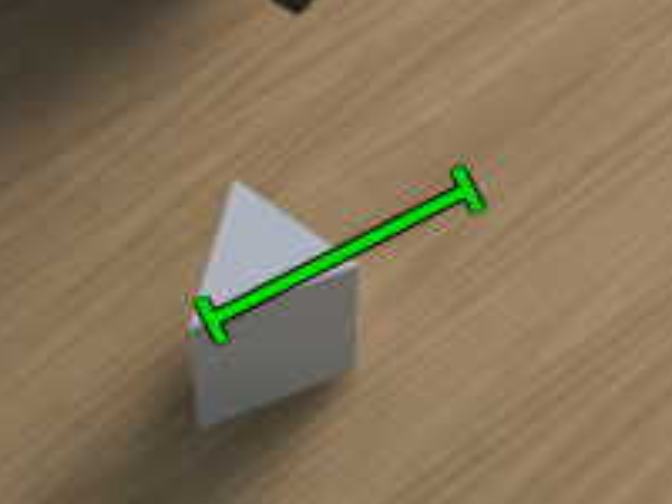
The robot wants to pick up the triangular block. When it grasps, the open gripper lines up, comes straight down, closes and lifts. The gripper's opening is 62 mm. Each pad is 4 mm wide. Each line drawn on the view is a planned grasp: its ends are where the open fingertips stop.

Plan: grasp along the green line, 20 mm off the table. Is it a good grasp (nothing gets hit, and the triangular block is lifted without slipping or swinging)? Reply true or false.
false
